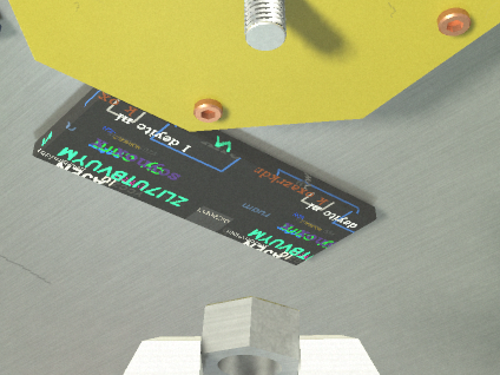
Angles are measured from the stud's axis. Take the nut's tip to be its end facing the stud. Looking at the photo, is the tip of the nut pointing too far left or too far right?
It's pointing too far right.
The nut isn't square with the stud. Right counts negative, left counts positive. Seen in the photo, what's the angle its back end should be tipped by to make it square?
-4°
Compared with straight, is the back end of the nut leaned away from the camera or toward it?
Away from the camera
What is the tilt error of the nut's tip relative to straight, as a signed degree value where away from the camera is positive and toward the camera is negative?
-2°
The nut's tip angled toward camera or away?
toward
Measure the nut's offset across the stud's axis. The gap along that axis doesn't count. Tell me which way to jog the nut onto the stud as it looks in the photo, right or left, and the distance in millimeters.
Right, 2.4 millimeters
